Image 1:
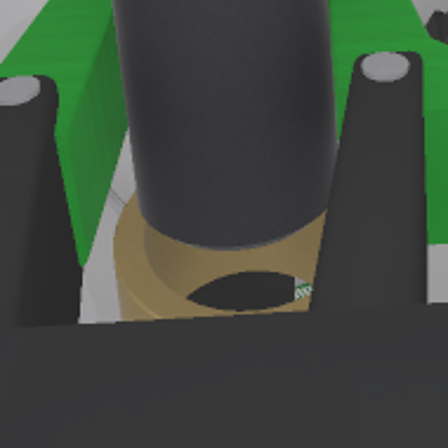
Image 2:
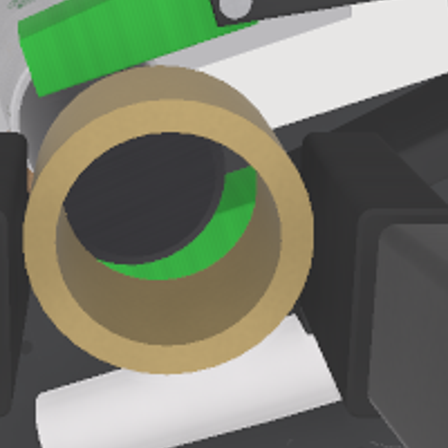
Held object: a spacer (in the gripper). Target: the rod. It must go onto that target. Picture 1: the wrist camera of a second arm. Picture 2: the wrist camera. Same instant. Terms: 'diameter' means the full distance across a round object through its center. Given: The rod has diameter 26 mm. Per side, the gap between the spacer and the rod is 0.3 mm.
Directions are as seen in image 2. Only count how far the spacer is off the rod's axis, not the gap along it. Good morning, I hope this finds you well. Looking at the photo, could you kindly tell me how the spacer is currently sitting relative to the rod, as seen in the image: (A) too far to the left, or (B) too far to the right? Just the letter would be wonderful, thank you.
B
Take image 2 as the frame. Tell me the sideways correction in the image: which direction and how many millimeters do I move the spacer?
Left, 2.3 mm
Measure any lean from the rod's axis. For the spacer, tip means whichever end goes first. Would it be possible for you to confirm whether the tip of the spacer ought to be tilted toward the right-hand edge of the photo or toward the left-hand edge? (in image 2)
It ought to be tilted toward the left-hand edge.
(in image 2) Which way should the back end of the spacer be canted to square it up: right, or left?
It should be canted right.
